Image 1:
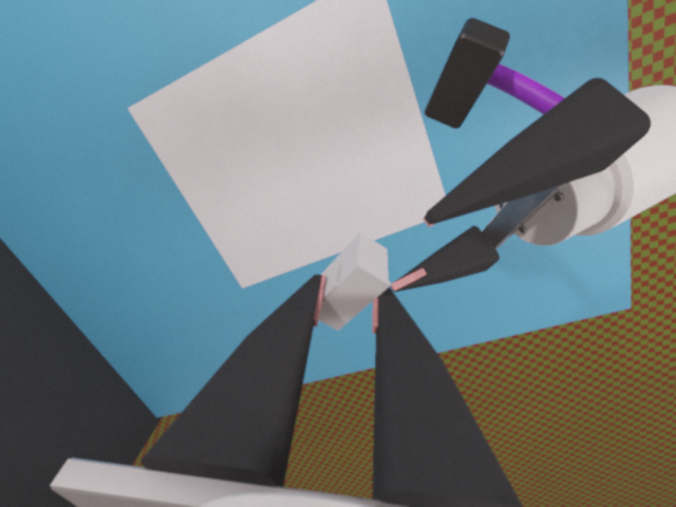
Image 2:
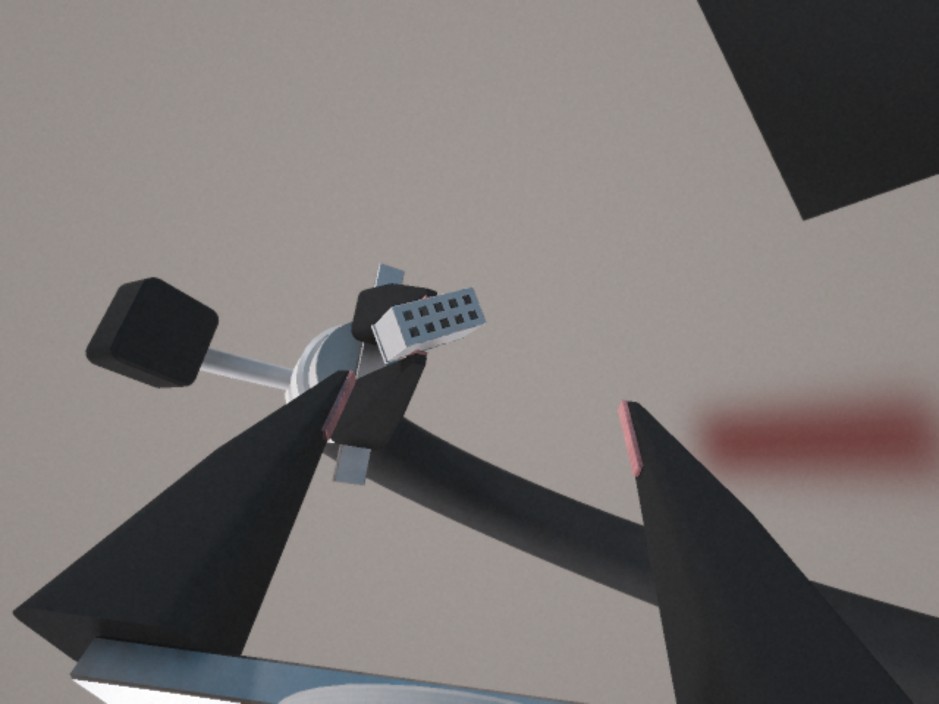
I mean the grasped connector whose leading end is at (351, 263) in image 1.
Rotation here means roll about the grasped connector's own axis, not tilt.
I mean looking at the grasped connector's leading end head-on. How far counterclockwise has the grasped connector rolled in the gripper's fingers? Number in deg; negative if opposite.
31
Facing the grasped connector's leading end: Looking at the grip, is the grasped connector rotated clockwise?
no
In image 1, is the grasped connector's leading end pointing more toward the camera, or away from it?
away
